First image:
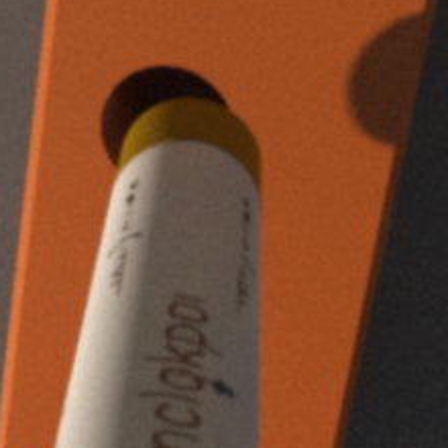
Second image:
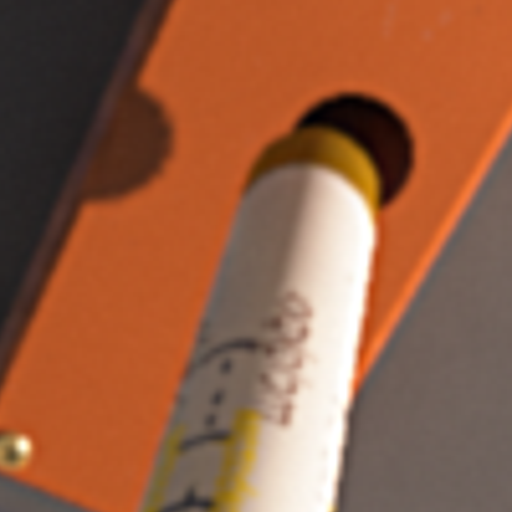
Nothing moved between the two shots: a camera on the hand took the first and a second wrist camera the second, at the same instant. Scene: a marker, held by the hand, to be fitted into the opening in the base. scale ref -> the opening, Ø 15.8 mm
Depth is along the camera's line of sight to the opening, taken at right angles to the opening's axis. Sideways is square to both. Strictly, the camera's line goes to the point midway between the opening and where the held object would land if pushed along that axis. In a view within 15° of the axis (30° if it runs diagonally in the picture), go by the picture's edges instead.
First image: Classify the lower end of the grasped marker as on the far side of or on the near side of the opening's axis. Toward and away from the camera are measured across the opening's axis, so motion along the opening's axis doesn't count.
Near side
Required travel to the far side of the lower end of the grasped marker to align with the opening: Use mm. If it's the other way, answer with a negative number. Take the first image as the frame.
2.0
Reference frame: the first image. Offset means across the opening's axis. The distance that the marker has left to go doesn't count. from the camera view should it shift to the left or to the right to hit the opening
to the left
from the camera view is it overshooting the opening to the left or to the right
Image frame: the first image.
to the right
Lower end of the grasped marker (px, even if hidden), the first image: x=192, y=160
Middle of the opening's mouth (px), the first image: x=167, y=131
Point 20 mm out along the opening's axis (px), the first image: x=142, y=182
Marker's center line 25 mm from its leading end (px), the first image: x=181, y=254
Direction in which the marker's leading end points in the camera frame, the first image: [-0.11, -0.46, 0.88]
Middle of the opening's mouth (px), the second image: x=349, y=156
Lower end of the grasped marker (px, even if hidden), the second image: x=311, y=192
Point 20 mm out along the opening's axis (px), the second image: x=346, y=230
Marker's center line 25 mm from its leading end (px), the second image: x=292, y=272
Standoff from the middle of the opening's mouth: 12.4 mm
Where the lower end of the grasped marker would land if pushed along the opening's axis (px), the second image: x=314, y=148
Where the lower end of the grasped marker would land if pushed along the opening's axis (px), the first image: x=204, y=130
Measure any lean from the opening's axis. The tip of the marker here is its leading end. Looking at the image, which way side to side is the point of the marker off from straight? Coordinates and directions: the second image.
Right
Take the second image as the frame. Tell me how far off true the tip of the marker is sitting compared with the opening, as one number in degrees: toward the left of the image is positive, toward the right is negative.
-3°
